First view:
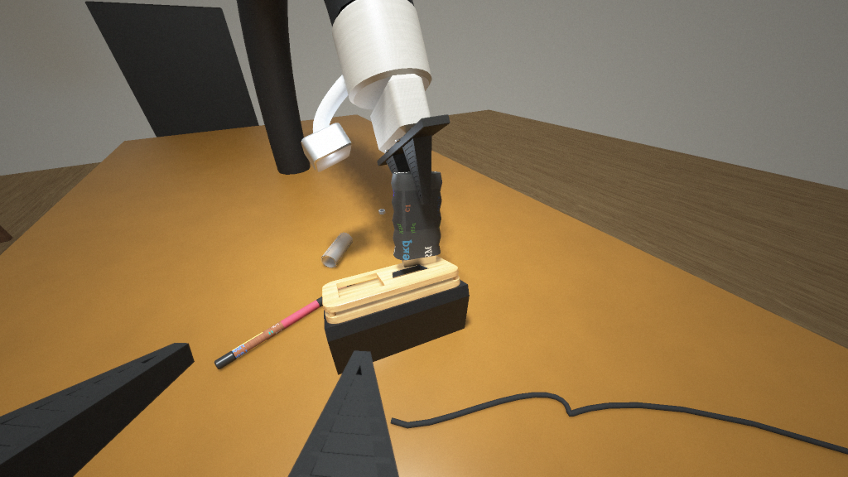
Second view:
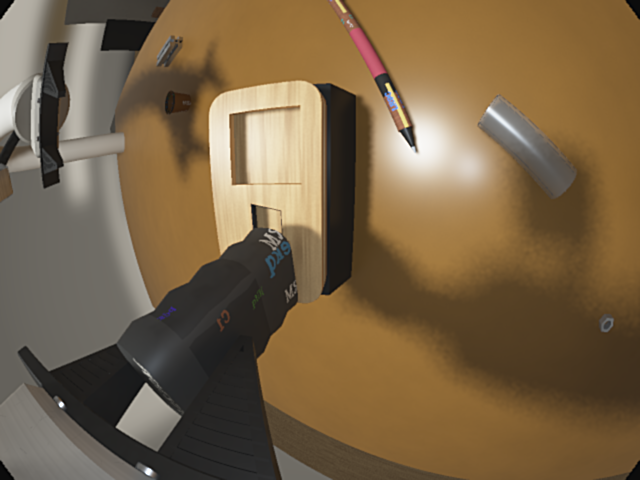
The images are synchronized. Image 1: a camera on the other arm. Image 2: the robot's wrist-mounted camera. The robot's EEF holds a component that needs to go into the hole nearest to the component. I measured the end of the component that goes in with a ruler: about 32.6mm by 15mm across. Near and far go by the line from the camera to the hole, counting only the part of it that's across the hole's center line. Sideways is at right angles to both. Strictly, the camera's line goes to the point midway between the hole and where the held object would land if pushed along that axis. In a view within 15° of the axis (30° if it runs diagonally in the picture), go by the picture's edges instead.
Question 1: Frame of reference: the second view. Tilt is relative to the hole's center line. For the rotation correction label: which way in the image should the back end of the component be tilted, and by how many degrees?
Right, 2°
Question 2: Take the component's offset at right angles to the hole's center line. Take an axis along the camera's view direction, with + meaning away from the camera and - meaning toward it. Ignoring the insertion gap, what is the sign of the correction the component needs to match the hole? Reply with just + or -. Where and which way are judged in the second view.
-
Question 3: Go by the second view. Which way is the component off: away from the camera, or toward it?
away
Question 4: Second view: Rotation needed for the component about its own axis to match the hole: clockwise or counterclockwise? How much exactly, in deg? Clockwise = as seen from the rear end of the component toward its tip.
clockwise, 2 degrees
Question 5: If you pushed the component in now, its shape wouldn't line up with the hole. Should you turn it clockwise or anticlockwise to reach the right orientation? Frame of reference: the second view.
Turn it clockwise.
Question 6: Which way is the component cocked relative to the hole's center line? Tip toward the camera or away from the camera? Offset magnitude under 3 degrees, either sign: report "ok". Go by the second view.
toward
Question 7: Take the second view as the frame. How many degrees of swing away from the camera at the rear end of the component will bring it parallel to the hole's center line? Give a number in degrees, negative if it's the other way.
-11
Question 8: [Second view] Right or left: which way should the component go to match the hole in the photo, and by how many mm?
Left, 14.0 mm
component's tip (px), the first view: [417, 261]
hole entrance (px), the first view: [408, 270]
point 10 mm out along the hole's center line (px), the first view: [406, 260]
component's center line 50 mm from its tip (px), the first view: [417, 211]
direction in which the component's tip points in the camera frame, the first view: [0.00, 0.95, 0.30]
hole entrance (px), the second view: [267, 236]
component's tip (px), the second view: [280, 261]
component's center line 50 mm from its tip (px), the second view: [220, 327]
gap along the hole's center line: 3.6 mm
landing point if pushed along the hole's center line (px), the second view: [283, 259]
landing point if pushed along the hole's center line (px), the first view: [417, 265]
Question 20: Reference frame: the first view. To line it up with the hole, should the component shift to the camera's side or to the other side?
the camera's side
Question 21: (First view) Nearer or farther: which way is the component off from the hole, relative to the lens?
Farther
